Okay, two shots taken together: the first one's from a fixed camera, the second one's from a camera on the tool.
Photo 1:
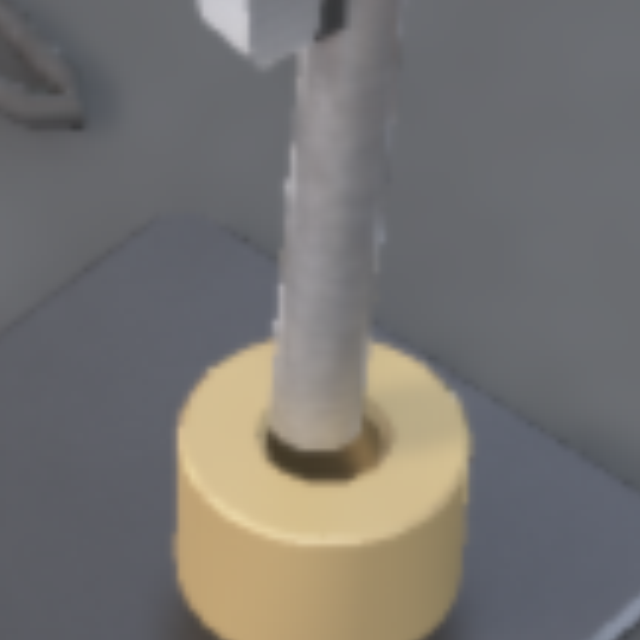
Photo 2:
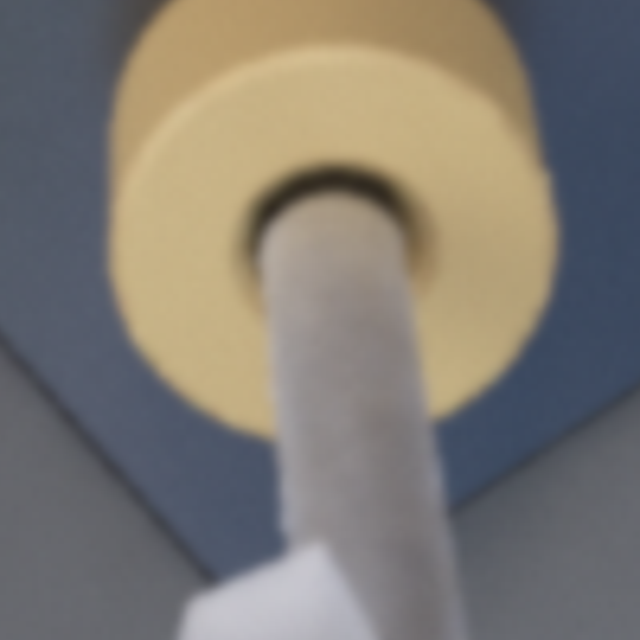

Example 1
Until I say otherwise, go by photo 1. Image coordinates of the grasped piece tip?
(315, 424)
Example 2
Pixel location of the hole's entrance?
(324, 434)
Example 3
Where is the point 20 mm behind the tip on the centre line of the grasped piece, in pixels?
(336, 200)
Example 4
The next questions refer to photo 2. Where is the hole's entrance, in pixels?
(335, 253)
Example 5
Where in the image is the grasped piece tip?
(331, 251)
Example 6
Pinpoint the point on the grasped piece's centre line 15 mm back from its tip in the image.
(354, 433)
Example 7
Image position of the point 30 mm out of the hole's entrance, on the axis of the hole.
(370, 617)
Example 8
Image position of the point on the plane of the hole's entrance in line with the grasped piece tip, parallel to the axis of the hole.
(330, 238)
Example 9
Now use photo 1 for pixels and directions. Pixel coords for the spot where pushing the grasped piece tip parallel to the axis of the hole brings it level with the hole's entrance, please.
(314, 438)
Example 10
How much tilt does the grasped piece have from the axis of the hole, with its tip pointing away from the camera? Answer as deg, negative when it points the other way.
-2
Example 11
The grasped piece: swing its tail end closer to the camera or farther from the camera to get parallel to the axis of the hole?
Closer
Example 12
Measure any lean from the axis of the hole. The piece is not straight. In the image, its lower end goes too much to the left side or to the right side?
left
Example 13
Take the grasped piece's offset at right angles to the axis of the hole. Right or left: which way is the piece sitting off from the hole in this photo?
left
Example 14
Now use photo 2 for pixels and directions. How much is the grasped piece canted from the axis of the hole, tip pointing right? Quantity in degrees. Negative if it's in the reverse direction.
-1
